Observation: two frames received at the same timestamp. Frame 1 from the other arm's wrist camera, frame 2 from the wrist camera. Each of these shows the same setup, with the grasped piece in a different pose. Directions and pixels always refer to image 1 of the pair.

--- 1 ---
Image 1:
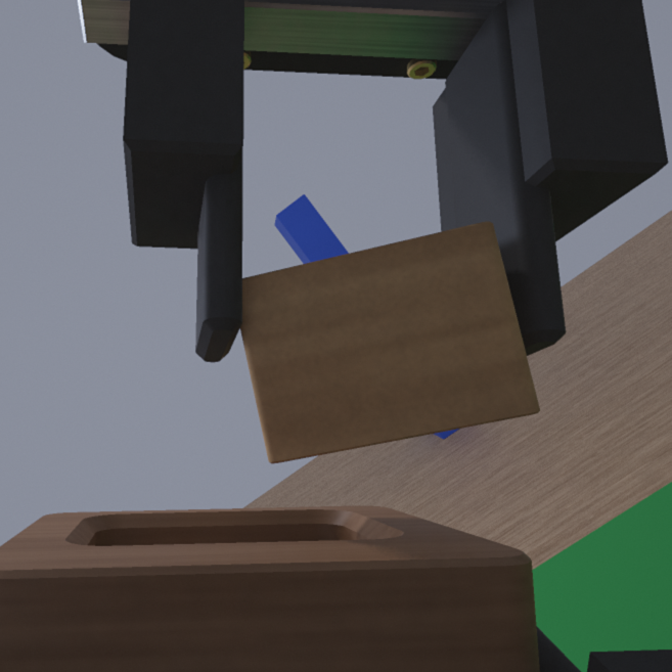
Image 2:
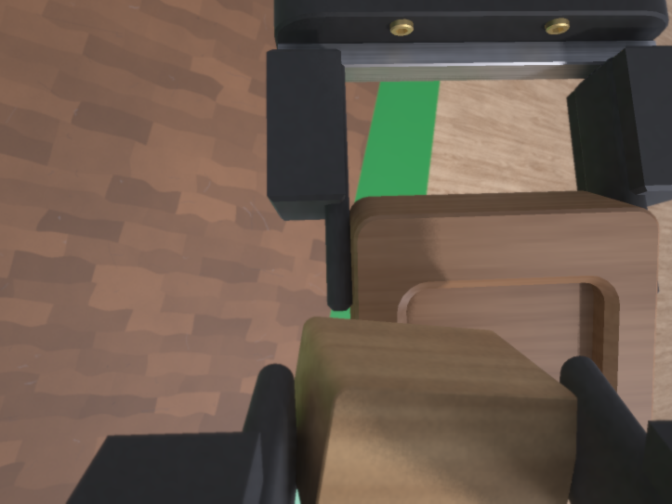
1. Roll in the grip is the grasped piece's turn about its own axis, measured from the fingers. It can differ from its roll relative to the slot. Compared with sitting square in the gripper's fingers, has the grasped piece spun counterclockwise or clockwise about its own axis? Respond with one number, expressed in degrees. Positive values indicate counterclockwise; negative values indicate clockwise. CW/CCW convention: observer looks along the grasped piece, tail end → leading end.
-11
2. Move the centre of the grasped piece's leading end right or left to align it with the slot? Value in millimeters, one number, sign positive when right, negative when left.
-22.8
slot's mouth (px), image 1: (226, 524)
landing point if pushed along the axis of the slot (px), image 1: (392, 521)

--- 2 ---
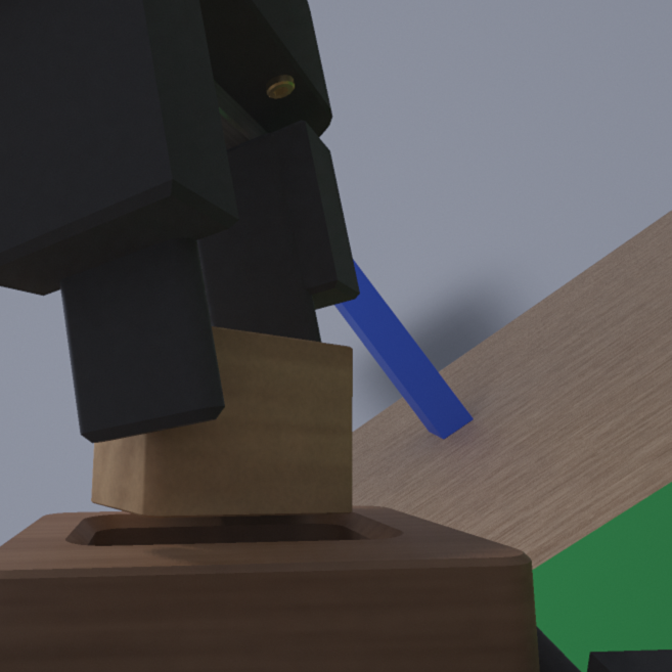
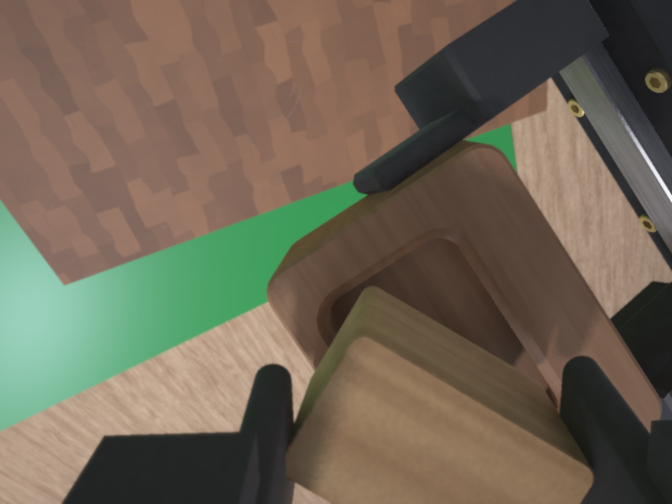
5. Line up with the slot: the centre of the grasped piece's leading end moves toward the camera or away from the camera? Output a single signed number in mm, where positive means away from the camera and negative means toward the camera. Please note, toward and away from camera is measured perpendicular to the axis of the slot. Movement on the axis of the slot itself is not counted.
-4.5
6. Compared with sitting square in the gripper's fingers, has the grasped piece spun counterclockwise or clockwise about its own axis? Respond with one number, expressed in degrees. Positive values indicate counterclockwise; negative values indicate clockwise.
-31
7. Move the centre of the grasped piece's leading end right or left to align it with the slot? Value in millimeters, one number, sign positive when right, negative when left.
0.8
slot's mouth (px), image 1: (226, 524)
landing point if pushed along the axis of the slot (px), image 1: (221, 520)

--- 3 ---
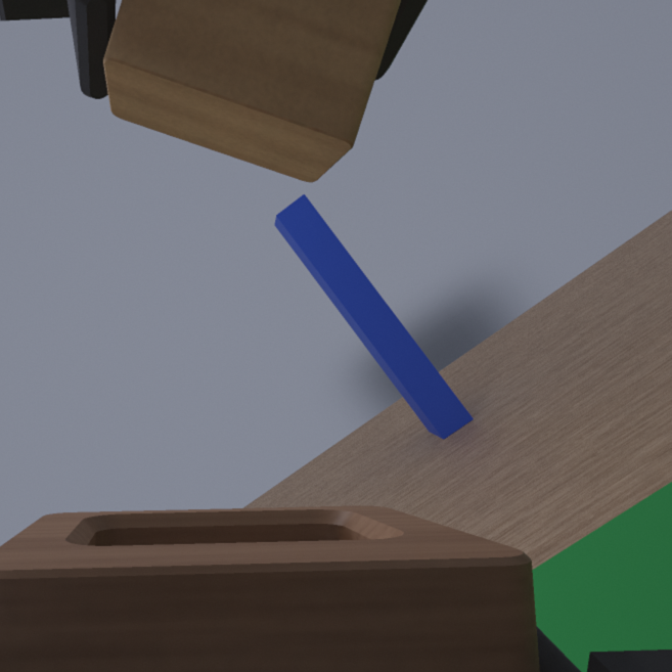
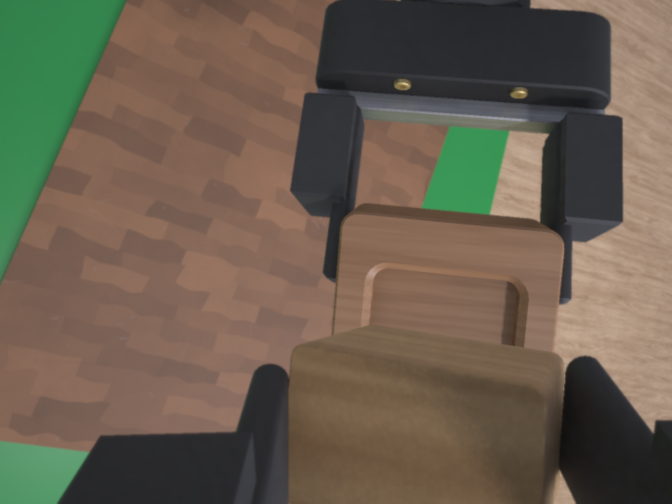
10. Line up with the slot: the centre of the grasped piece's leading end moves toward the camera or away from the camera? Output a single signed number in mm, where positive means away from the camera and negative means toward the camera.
4.1
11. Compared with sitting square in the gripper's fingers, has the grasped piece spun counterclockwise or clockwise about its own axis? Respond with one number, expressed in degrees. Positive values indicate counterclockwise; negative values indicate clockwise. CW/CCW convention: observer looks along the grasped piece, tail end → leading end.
-6
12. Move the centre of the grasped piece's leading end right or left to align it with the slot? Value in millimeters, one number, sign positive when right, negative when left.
-0.7
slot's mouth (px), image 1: (226, 524)
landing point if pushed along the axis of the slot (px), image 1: (232, 528)

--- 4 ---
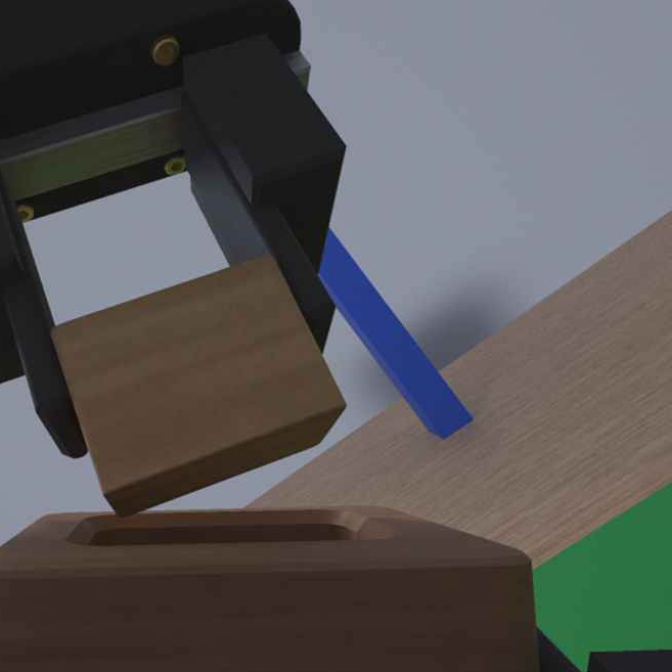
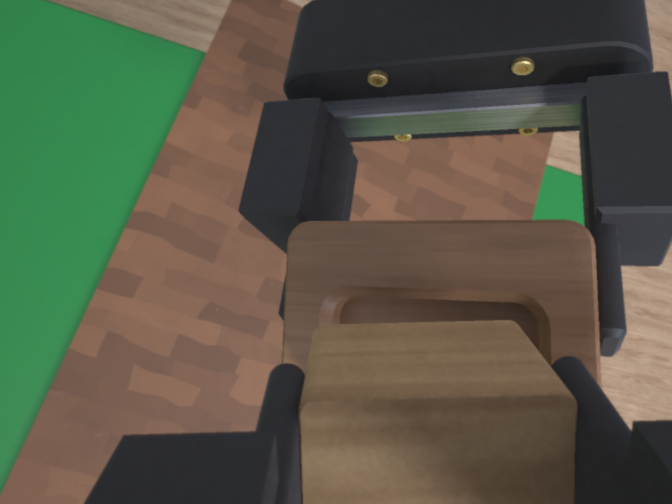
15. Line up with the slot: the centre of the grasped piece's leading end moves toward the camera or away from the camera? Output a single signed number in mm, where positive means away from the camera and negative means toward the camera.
-0.4
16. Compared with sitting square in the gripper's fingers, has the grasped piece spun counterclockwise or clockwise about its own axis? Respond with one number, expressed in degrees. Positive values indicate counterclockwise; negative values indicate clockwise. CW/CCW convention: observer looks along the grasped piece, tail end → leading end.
0
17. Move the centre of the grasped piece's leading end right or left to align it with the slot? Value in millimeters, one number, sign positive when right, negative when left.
0.0
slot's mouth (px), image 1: (226, 524)
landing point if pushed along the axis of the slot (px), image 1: (226, 524)

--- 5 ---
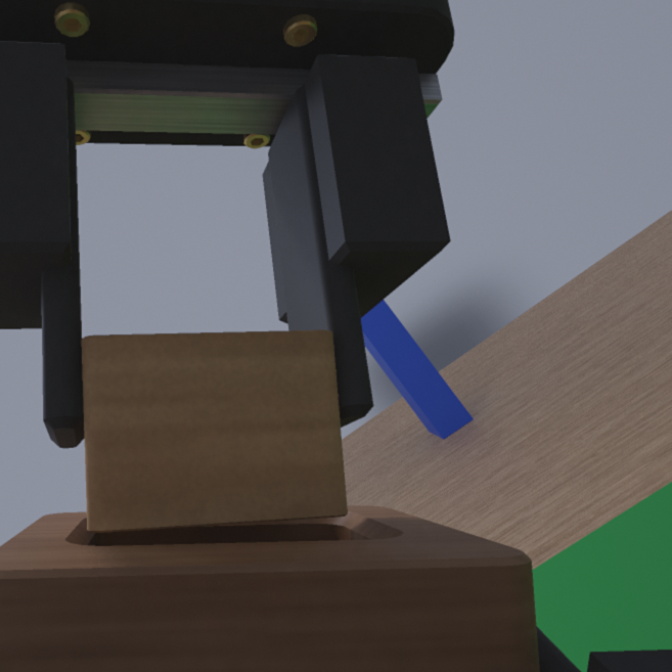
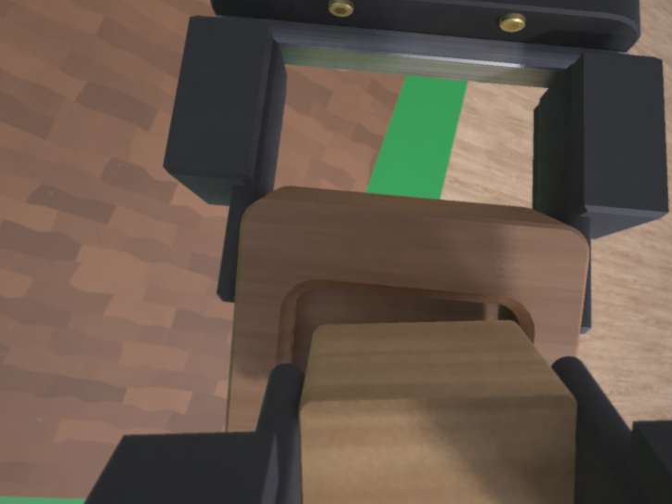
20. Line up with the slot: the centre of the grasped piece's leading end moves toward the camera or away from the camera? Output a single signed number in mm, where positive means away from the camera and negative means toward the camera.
-0.6
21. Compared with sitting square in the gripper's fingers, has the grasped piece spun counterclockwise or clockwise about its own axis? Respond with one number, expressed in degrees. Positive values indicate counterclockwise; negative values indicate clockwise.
0
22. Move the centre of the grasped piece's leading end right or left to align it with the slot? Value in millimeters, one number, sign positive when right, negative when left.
2.6
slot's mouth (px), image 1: (226, 524)
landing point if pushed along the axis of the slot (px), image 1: (208, 524)
